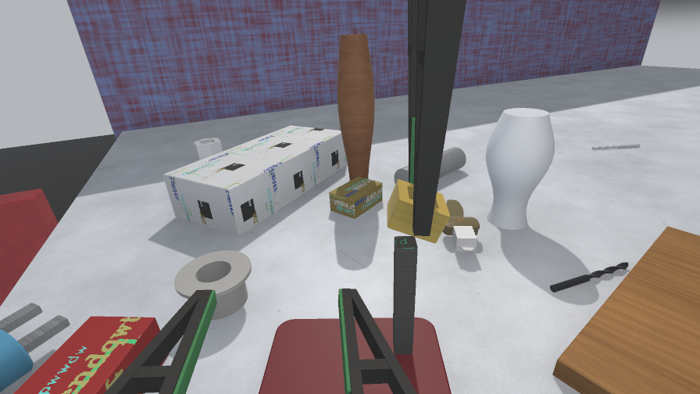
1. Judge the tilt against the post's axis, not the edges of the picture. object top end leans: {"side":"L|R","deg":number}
{"side":"R","deg":20.4}
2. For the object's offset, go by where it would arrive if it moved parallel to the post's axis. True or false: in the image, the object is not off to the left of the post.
True
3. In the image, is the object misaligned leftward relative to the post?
No
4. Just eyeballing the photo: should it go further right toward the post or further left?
It should go further left.
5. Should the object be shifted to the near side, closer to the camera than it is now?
Yes
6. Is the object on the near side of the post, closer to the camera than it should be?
No
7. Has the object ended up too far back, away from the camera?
Yes
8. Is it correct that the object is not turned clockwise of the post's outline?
No
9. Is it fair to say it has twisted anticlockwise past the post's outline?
No
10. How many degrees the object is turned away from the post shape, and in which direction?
3.9° clockwise
